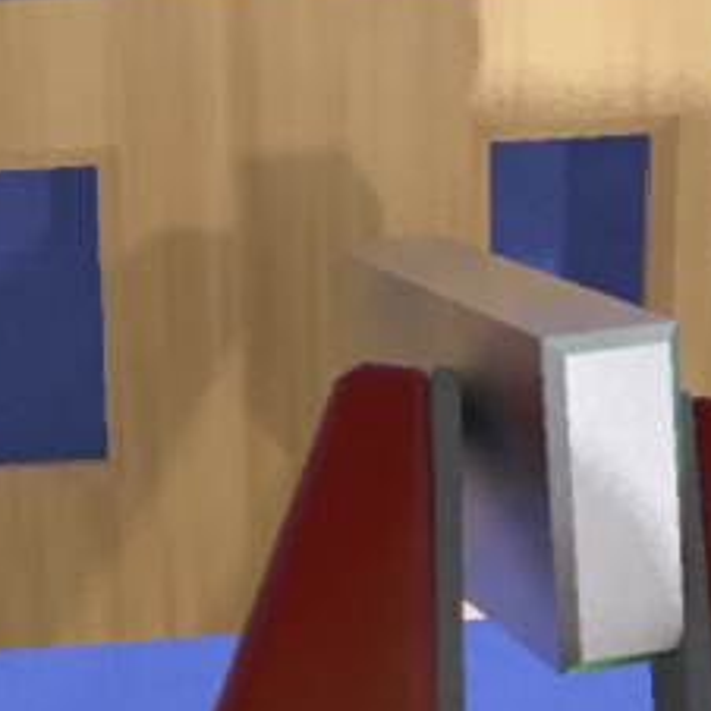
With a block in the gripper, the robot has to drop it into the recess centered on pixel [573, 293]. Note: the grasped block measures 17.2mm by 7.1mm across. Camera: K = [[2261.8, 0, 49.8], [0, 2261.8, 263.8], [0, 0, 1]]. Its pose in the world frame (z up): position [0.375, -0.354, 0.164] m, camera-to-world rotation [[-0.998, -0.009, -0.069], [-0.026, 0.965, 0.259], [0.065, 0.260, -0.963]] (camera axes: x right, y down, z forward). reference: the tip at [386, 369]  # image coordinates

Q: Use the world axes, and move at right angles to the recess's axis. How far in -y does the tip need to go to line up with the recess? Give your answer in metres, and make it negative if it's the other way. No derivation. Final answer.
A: 0.0027

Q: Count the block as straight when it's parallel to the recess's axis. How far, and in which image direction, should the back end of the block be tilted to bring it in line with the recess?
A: 7° to the left

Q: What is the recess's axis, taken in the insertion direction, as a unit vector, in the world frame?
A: [0.00, 0.00, -1.00]

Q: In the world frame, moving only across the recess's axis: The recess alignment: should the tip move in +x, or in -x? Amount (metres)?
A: -x, 0.0146 m

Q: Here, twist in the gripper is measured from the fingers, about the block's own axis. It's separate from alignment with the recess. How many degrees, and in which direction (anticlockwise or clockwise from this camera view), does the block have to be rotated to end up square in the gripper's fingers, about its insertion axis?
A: 11°, clockwise

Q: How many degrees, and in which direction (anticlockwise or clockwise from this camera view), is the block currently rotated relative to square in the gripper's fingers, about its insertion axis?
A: 11°, anticlockwise

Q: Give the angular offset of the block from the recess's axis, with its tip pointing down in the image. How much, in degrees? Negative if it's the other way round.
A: 7

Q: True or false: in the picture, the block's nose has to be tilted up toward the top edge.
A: True

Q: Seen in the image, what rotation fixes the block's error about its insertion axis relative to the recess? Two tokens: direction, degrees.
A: clockwise 2

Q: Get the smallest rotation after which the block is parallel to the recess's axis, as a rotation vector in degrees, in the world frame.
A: [-7, 7, 0]

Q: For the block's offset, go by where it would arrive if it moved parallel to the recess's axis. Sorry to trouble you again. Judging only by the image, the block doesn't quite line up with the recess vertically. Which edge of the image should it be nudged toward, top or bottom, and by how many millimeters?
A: Top, 2.3 mm

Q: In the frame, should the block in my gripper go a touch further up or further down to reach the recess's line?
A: up

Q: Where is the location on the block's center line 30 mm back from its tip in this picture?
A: [579, 477]

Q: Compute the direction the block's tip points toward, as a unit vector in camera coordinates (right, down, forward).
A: [-0.19, -0.14, 0.97]

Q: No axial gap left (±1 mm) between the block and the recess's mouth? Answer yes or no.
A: No

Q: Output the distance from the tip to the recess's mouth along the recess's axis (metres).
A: 0.0088 m

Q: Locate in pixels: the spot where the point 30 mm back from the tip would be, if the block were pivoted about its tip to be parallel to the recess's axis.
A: [506, 546]

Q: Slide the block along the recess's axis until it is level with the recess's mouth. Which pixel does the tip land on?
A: [359, 329]
